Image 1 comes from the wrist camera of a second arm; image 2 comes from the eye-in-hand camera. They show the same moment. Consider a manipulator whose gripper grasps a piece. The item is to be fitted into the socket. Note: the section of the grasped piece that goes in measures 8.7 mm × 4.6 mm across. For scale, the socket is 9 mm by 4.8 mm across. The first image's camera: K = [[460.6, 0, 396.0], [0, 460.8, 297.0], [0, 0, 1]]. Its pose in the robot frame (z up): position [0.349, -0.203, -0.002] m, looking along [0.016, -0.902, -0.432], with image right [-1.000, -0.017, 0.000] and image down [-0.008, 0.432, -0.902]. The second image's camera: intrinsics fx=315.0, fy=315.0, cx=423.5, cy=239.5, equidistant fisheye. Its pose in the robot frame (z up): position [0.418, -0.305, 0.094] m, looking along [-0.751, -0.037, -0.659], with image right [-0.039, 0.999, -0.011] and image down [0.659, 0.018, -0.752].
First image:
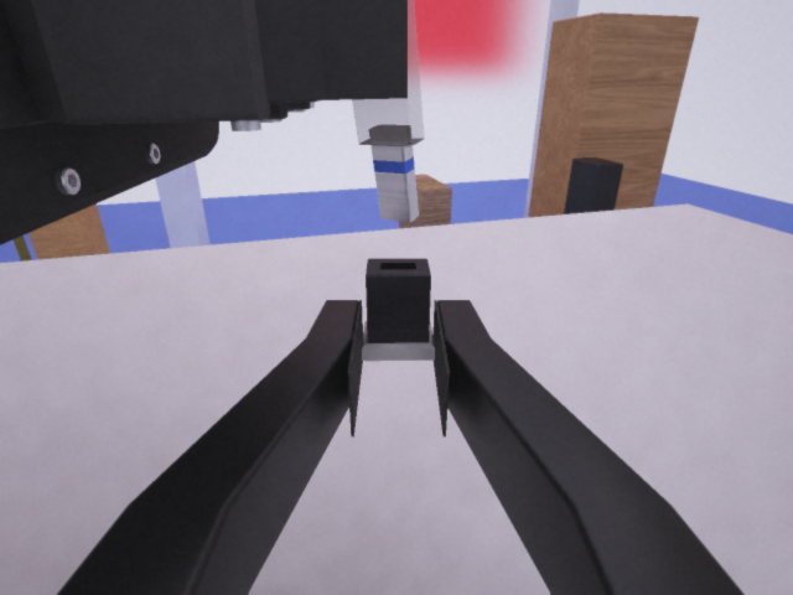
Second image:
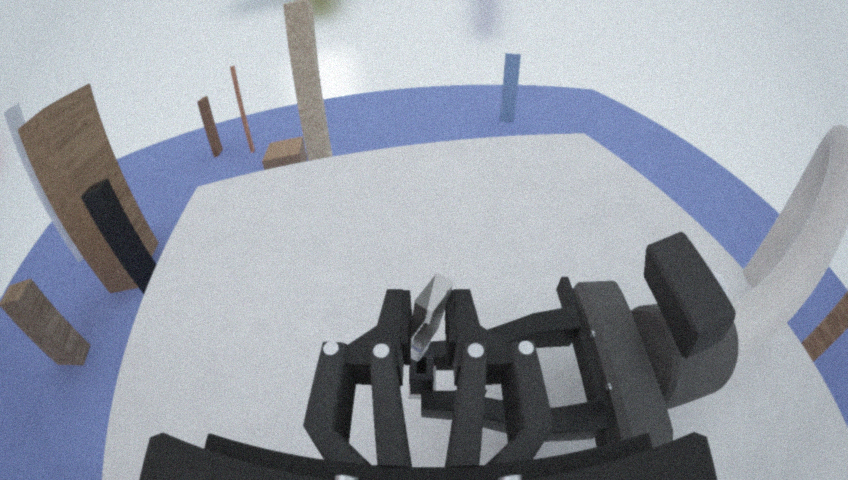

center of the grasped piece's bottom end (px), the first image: [399, 217]
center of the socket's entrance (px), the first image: [398, 266]
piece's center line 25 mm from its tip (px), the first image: [387, 107]
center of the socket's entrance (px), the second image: [421, 365]
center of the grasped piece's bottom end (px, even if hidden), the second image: [418, 352]
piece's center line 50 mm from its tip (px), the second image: [434, 294]
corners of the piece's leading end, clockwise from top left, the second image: [419, 343], [427, 348], [417, 362], [409, 356]
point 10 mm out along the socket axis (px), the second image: [421, 355]
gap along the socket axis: 12.4 mm
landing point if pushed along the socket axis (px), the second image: [419, 364]
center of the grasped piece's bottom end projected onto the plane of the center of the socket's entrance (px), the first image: [399, 264]

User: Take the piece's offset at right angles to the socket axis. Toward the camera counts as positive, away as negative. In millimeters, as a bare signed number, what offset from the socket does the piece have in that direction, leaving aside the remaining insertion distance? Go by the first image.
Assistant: -0.9

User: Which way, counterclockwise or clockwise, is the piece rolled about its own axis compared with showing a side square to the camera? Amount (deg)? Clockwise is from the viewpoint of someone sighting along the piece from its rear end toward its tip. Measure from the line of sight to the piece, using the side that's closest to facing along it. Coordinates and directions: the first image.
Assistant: clockwise, 33°

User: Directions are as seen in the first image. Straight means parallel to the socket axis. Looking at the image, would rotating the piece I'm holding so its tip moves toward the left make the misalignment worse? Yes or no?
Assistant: No

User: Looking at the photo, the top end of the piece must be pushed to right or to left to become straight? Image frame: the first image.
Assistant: right

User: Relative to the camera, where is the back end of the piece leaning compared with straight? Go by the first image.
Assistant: Toward the camera

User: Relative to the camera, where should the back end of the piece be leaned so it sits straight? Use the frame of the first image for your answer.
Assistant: Away from the camera

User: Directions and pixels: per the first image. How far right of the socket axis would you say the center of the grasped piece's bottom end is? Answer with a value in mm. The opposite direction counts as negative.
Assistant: 0.4

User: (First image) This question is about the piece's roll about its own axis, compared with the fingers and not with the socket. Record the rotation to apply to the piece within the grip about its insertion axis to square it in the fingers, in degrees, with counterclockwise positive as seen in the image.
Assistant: +32°

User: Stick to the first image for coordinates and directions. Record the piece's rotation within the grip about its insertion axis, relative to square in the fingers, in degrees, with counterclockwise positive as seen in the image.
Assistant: -32°

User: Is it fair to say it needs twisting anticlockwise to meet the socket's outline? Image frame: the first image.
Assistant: Yes

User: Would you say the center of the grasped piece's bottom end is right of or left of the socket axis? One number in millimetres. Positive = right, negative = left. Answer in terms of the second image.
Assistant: -0.9

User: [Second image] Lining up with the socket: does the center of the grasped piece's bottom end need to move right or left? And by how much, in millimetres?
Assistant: right, 0.9 mm
